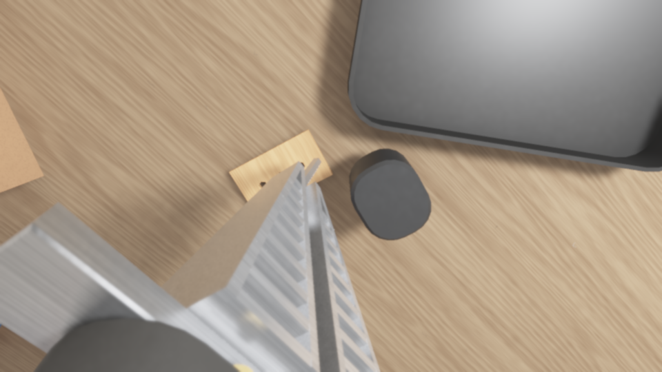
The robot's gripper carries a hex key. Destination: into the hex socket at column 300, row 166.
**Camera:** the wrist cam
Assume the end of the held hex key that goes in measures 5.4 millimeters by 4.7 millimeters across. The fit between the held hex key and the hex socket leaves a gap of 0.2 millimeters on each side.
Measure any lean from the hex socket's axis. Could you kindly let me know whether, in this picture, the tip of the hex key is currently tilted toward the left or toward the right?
The tip is tilted toward the right.
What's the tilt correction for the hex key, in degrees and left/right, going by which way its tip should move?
5° left
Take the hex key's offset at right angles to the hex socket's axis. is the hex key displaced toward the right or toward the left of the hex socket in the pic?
toward the right
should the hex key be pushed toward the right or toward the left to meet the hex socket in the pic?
toward the left
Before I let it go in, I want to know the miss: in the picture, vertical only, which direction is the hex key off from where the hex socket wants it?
Up
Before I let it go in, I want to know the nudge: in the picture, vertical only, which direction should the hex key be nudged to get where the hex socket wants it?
Down
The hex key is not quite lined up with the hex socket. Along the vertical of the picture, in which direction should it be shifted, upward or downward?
Downward
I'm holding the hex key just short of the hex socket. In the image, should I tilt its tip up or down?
Up
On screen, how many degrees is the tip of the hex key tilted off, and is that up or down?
3°, down
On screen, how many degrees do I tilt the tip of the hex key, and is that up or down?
3°, up
